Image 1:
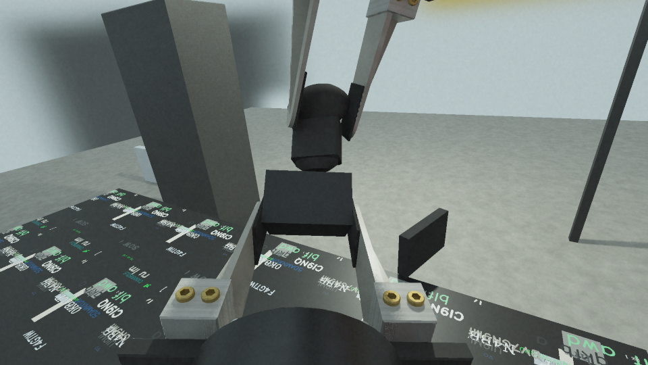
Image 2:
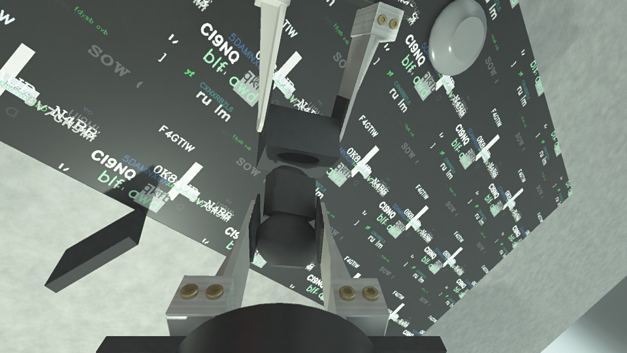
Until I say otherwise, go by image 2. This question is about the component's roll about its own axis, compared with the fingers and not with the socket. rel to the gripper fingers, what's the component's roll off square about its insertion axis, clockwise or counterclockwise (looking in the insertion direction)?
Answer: clockwise
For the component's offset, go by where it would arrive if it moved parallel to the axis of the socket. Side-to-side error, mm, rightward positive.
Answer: -4.7 mm
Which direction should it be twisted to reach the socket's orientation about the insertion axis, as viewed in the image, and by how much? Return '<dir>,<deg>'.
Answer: counterclockwise,15
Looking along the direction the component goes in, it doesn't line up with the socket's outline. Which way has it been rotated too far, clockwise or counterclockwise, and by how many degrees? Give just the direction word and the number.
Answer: clockwise 15
